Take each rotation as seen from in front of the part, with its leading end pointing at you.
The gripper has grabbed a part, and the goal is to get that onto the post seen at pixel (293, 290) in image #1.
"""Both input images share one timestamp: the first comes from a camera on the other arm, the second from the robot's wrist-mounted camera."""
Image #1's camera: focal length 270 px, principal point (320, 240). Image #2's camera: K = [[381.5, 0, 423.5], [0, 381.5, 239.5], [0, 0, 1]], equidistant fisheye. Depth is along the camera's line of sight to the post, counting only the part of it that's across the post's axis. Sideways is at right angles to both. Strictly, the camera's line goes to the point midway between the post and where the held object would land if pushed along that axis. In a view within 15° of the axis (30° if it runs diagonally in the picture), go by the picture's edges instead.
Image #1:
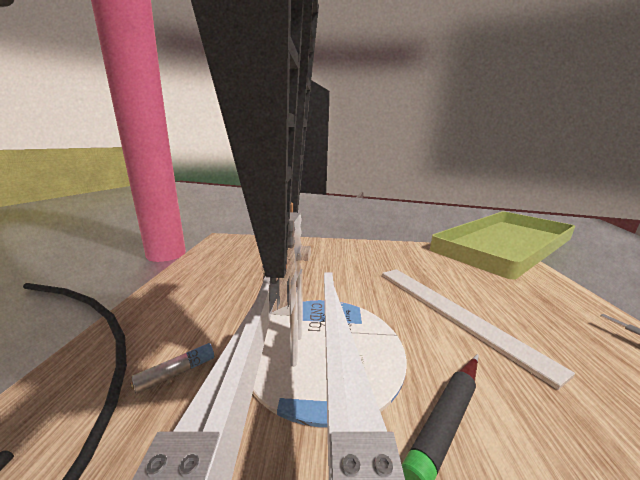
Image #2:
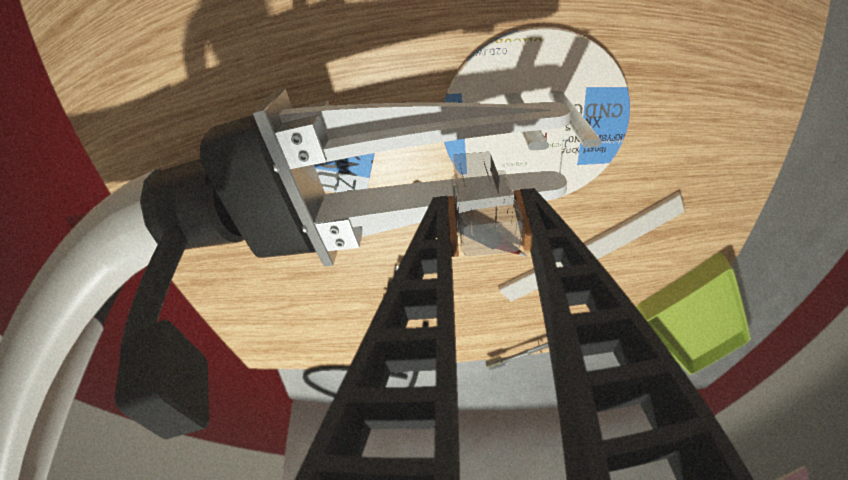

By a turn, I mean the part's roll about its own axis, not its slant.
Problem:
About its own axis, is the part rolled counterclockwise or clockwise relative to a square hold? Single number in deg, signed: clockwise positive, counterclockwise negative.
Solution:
-3
